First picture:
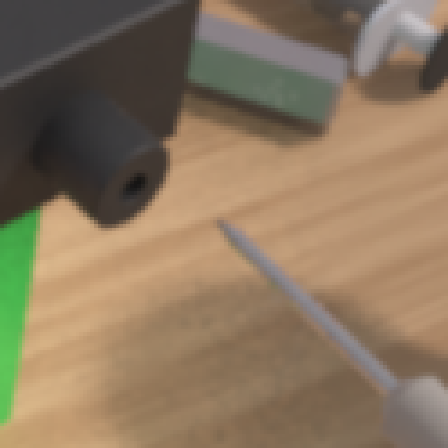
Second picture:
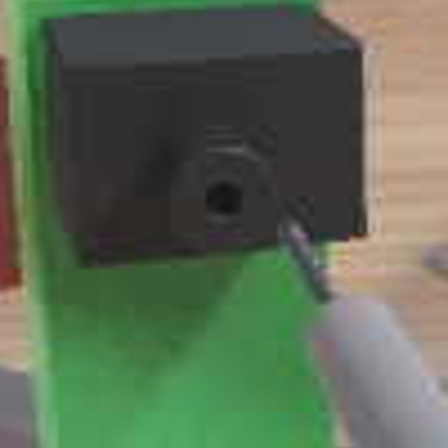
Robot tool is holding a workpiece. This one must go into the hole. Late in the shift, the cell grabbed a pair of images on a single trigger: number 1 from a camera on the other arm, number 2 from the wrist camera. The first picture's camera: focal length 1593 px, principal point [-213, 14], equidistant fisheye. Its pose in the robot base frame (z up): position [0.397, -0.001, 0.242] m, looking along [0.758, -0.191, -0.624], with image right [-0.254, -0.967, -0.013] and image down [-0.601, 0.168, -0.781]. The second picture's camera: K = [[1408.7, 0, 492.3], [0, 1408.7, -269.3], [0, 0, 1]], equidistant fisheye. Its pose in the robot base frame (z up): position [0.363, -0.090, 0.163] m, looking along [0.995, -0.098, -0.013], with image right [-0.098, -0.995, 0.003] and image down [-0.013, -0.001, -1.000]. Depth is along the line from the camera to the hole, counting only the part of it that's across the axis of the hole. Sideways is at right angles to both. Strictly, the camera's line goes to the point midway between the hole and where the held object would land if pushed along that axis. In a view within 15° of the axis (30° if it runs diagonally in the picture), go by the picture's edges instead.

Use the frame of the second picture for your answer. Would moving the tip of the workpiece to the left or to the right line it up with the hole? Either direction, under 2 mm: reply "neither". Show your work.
Tip at [282, 222], hole at [223, 201]
Gap along the axis ≈ 10.3 mm
Pushed straight in, it lands at [258, 192]
Its miss has a component of 35.6 px to the right
Scale that way ≈ 8.52 px/mm
Offset = 35.6 / 8.52 = 4.2 mm
So: left

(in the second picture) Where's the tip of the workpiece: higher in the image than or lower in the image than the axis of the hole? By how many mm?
higher, 0.7 mm

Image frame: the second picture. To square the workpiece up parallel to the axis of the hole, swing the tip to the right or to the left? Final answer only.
left

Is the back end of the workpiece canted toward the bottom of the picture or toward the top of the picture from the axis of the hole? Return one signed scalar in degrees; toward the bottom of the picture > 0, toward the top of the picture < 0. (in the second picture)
-3
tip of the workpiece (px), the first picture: [217, 220]
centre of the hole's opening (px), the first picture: [134, 188]
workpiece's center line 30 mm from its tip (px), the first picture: [383, 380]
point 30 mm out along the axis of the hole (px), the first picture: [308, 342]
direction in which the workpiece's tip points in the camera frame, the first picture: [-0.45, -0.51, 0.73]
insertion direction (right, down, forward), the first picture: [-0.54, -0.52, 0.66]
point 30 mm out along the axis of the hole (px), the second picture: [296, 302]
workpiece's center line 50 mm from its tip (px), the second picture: [396, 413]
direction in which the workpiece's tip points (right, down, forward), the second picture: [-0.31, 0.04, 0.95]
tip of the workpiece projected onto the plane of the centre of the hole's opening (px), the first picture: [159, 170]
